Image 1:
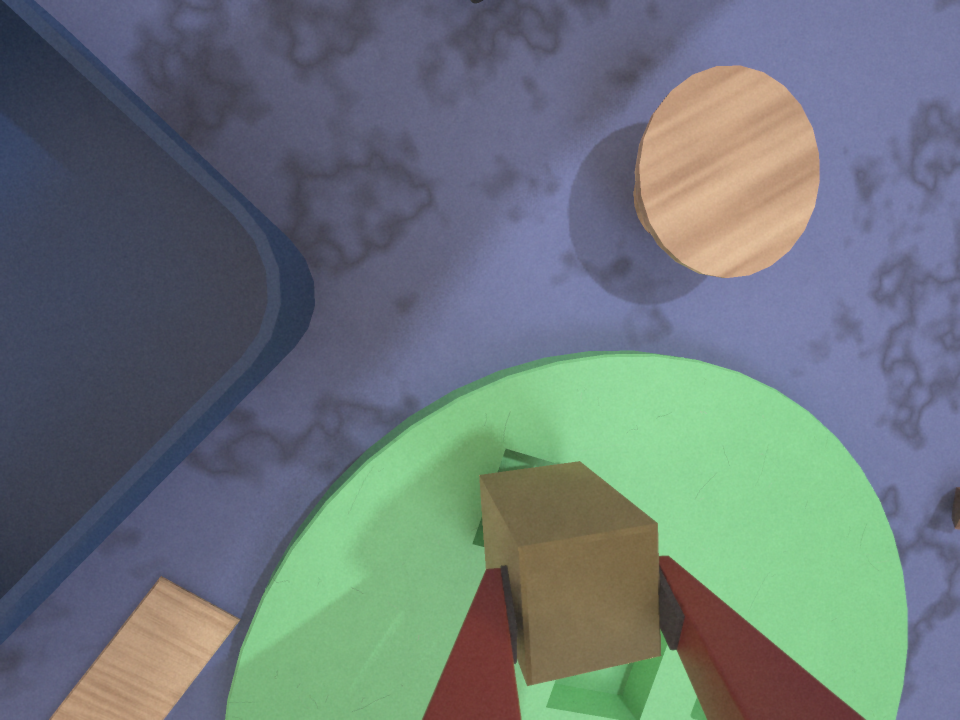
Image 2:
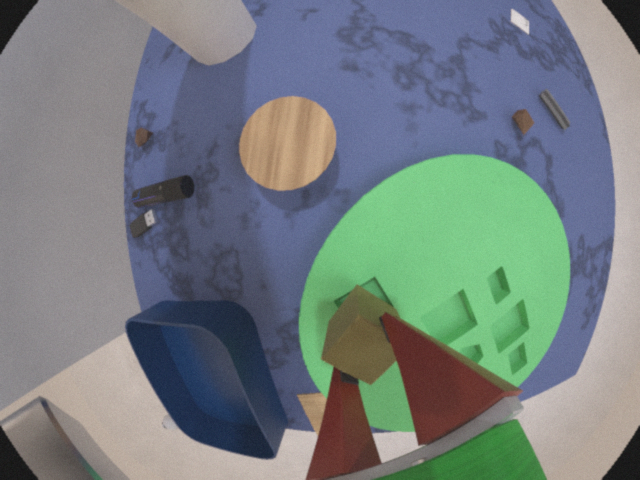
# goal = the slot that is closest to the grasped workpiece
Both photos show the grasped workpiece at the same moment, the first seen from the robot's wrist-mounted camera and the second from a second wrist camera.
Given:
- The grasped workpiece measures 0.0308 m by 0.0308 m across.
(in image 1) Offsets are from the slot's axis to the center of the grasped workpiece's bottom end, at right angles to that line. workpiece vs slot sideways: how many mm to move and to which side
3.1 mm, right
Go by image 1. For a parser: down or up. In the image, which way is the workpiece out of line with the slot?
up
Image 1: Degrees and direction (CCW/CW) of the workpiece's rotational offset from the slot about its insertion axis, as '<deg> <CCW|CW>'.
23 CCW
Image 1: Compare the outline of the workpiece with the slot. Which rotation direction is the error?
Counterclockwise
